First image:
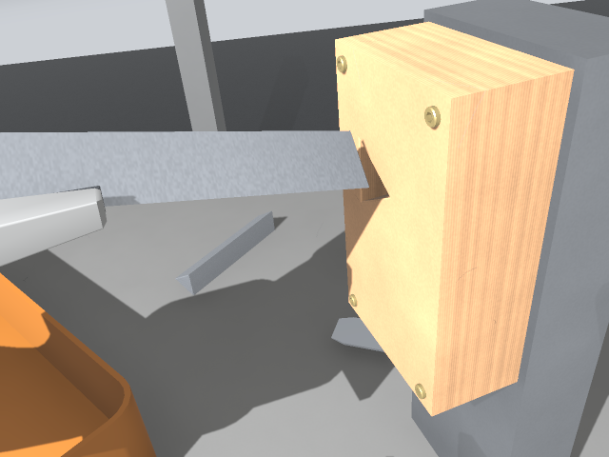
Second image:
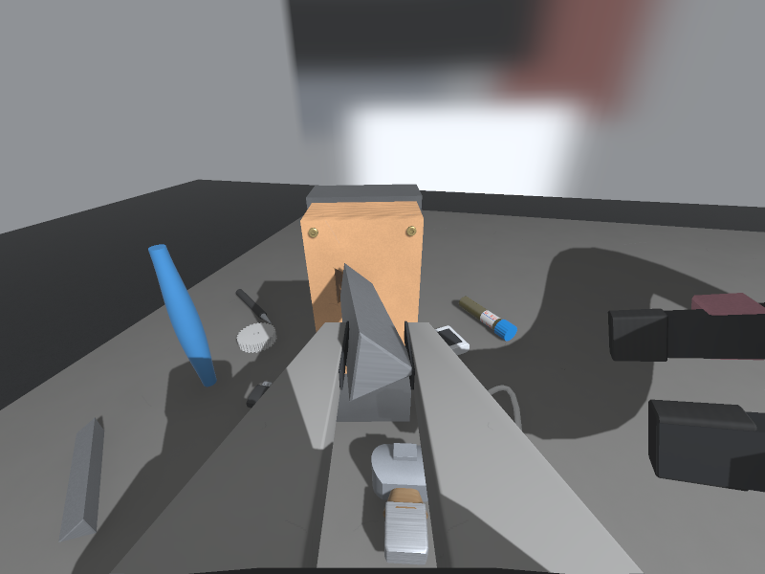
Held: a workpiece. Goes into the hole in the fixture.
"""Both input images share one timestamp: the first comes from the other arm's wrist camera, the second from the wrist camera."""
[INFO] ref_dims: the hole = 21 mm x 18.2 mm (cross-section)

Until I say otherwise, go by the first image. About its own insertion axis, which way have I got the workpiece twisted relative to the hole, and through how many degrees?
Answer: Clockwise, through 10.4 degrees.
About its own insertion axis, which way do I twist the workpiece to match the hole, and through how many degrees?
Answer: Counterclockwise, through 10.4 degrees.
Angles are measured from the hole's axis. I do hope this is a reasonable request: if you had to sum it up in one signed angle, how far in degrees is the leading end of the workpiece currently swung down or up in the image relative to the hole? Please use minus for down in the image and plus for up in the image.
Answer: -9.4°
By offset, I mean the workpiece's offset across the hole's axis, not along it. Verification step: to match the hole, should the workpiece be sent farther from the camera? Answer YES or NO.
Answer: YES
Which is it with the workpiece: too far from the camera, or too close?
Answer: Too close to the camera, 6.4 mm.
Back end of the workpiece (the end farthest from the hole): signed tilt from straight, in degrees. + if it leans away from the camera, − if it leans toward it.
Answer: -14.8°
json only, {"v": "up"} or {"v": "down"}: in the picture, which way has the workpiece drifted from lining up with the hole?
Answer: {"v": "up"}
